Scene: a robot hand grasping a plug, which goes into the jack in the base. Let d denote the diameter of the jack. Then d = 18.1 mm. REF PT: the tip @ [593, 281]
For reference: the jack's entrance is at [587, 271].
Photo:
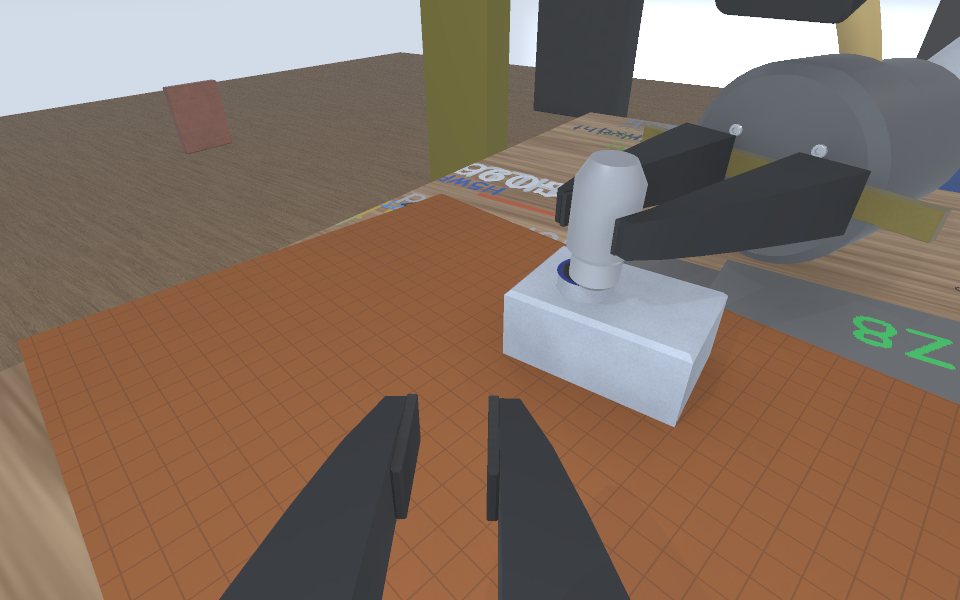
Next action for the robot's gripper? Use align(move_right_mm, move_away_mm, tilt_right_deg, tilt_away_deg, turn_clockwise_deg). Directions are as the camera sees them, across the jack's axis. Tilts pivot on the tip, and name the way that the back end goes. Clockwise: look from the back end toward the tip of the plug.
align(-2.5, 7.5, -2, 2, 0)

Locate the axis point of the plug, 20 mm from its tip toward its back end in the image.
[602, 230]

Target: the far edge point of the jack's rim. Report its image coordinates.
[588, 259]

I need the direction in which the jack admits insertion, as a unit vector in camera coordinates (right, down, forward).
[0.00, 0.84, 0.54]

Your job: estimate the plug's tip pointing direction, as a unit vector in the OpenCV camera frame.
[-0.02, 0.81, 0.58]

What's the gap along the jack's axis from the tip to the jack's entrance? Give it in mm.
1 mm

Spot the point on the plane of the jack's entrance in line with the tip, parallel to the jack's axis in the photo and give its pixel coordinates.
[592, 283]
